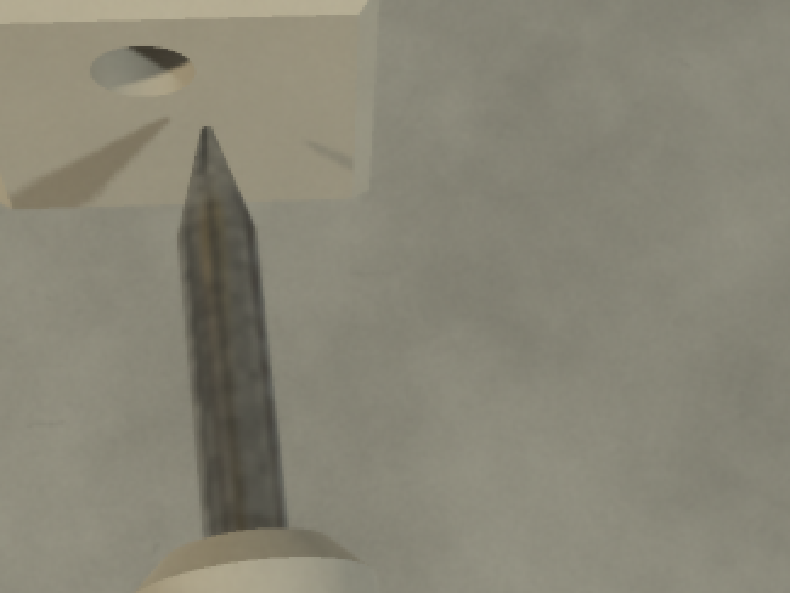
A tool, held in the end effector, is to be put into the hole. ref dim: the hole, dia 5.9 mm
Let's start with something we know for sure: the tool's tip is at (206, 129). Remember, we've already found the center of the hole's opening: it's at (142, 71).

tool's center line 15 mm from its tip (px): (231, 378)
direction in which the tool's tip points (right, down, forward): [-0.13, -0.87, 0.48]
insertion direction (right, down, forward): [-0.05, -0.87, 0.49]
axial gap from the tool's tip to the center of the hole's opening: 2 mm
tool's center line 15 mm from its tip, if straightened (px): (207, 380)
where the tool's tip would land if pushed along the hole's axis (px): (206, 93)
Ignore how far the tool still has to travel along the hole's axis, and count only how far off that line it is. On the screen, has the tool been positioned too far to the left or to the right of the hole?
It has been positioned too far to the right.
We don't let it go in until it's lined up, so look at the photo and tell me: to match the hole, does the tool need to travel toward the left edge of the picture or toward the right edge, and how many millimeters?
Toward the left edge, 4 mm
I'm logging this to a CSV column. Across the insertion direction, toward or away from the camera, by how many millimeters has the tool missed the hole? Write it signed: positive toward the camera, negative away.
-3
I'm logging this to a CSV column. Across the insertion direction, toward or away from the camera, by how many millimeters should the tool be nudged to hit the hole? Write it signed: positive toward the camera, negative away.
3
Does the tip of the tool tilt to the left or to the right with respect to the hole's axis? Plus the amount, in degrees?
5 degrees left
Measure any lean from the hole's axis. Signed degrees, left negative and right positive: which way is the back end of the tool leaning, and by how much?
+5°
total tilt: 5 degrees
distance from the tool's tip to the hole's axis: 4 mm
